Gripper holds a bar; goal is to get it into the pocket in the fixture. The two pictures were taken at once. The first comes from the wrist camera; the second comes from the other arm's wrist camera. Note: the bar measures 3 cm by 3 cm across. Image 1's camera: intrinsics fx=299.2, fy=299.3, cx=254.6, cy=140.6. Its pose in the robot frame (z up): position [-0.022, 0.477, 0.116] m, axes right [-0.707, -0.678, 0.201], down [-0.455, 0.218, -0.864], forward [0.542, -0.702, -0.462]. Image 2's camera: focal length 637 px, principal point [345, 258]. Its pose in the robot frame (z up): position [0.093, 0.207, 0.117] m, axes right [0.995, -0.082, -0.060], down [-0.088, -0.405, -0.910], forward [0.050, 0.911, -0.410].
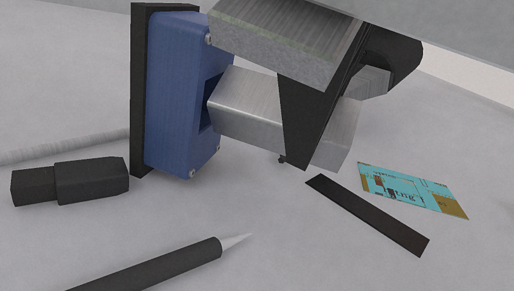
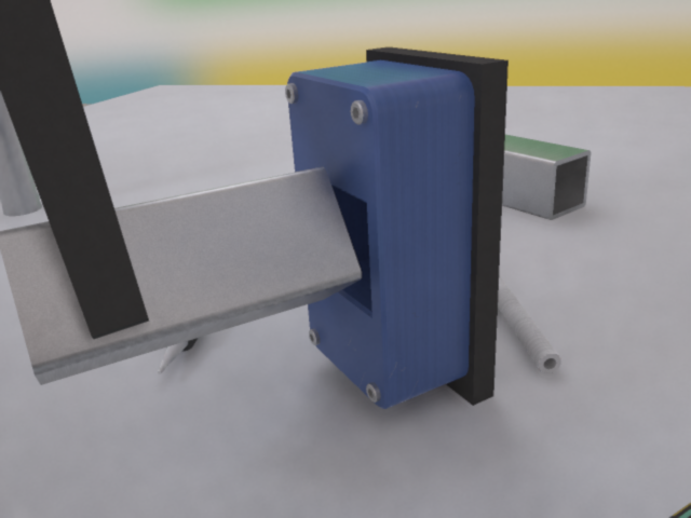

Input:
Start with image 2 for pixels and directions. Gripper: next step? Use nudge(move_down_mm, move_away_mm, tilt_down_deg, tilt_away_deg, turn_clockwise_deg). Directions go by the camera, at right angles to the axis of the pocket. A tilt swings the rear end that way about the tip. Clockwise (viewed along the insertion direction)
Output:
nudge(2.5, 0.7, 1, 0, 35)

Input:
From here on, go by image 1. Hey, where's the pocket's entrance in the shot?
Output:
[214, 101]

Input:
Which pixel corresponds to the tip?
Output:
[221, 99]

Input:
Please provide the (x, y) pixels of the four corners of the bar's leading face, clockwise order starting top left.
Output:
[229, 62], [234, 96], [214, 133], [206, 103]

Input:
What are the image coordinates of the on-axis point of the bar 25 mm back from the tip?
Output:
[262, 112]

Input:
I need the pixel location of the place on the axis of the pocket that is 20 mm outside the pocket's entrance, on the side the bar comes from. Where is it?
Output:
[246, 111]

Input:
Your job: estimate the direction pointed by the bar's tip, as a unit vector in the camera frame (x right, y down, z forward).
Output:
[-0.93, -0.31, 0.20]

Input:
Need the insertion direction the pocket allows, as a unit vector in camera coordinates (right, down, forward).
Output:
[-0.93, -0.32, 0.19]

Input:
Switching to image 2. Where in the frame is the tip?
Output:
[322, 237]

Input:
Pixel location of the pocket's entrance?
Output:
[338, 242]

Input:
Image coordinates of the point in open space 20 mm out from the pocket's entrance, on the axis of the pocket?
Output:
[270, 261]

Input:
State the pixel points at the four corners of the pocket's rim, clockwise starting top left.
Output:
[308, 175], [364, 204], [370, 314], [317, 273]

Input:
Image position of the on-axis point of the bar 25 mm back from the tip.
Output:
[233, 259]

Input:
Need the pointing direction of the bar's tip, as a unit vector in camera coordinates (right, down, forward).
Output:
[0.87, -0.24, 0.44]

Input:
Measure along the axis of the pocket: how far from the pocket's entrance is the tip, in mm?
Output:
5 mm

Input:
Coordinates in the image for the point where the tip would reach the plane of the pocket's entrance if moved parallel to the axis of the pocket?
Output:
[336, 233]

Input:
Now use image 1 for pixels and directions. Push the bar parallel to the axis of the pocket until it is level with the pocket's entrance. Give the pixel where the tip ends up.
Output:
[214, 97]
